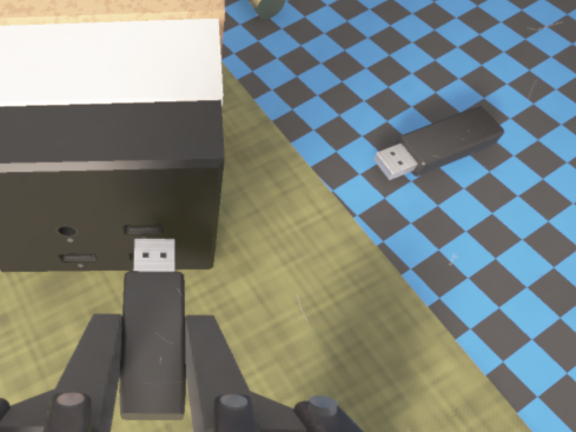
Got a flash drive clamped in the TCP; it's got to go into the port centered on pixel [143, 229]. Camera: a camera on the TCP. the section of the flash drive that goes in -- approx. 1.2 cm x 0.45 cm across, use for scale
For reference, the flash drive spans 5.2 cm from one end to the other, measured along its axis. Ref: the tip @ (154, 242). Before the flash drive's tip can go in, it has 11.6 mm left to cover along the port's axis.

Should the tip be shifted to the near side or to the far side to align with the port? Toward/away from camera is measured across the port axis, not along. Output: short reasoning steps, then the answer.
Tip at (154, 242), port at (143, 229)
Gap along the axis ≈ 11.6 mm
Pushed straight in, it lands at (155, 209)
Its miss has a component of 20.3 px to the near side
Scale that way ≈ 1.68 px/mm
Offset = 20.3 / 1.68 = 12.1 mm
So: Far side
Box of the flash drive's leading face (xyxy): [134, 238, 175, 246]
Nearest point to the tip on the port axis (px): (143, 260)
